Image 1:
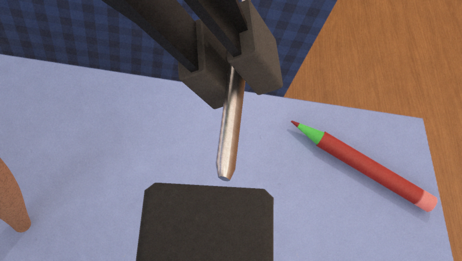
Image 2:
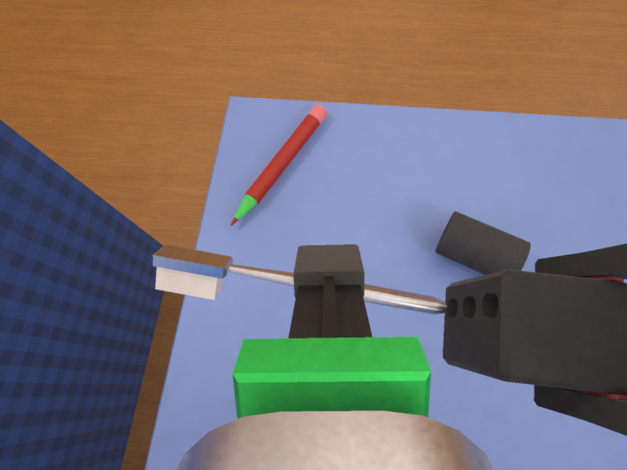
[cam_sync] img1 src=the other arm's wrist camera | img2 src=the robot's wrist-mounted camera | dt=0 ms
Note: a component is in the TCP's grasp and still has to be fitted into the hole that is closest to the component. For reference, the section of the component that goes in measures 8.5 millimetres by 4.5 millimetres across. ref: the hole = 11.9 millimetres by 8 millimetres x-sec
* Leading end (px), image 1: (224, 178)
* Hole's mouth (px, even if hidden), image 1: (226, 208)
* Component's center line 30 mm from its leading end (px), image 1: (234, 94)
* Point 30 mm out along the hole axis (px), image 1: (230, 119)
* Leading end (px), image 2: (444, 307)
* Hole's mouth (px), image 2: (468, 306)
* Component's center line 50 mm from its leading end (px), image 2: (304, 281)
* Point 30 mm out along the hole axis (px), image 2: (384, 297)
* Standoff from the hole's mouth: 9.0 mm
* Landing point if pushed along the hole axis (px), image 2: (470, 310)
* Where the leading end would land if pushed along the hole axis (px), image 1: (222, 207)

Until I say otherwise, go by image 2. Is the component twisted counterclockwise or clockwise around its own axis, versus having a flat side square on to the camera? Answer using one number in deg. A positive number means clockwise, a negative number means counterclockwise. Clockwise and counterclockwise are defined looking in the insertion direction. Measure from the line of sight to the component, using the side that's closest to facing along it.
+24.4

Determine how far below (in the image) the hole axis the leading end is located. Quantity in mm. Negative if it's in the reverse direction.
+1.2

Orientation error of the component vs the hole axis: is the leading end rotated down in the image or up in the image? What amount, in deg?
Down, 4.0°

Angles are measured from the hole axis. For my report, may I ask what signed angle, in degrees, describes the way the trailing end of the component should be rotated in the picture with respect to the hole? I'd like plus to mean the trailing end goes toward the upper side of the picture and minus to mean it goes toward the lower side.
-4.0°

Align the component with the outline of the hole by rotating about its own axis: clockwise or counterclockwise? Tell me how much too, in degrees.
Counterclockwise, 29.4°

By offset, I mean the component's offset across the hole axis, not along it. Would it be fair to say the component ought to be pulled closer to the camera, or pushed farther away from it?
pushed

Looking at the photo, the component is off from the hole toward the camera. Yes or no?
Yes
